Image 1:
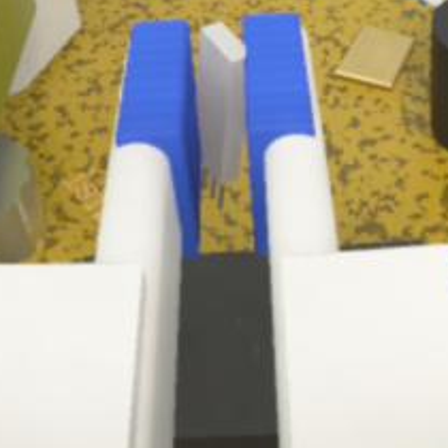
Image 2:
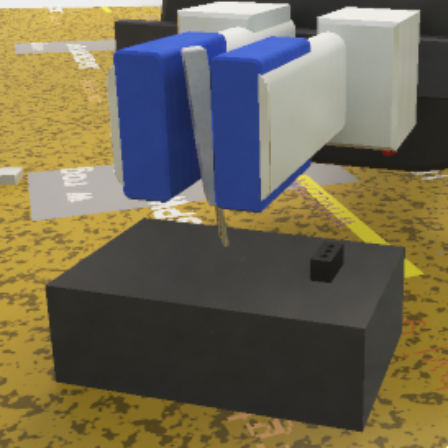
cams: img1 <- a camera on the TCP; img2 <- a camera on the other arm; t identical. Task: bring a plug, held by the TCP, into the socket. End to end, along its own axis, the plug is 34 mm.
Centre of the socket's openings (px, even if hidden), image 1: x=139, y=332
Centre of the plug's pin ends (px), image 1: x=212, y=197
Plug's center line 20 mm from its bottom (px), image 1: x=220, y=111
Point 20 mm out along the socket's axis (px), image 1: x=118, y=257
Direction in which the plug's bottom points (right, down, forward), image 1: [-0.07, 0.76, 0.65]
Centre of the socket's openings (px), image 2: x=327, y=251
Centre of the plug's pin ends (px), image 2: x=224, y=241
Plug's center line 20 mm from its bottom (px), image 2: x=205, y=129
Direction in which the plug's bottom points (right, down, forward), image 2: [0.11, 0.97, 0.24]
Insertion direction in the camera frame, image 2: [-0.03, 0.96, 0.29]
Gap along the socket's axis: 9 mm
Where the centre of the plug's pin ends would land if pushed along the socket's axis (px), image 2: x=226, y=289
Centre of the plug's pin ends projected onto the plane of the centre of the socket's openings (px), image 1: x=216, y=231

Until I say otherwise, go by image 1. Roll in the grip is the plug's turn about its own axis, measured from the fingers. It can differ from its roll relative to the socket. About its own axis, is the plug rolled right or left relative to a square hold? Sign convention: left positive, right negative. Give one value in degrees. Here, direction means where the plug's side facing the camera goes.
-31.2

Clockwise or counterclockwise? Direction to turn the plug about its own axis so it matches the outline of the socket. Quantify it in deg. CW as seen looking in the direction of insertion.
Clockwise, 31.3°

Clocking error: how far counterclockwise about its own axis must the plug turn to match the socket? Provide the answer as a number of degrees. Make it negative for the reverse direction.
-31.3

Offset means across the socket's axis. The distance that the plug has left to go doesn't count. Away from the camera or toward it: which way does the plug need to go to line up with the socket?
toward

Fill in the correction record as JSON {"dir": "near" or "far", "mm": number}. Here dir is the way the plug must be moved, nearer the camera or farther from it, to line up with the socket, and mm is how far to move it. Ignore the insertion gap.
{"dir": "near", "mm": 18}

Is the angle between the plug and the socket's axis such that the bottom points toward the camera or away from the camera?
Away

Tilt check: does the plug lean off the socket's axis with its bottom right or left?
Left

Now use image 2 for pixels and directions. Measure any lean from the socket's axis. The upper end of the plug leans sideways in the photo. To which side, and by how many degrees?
Left, 7.1°

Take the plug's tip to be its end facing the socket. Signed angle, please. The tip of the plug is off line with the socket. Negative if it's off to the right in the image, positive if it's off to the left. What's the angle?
-7.1°
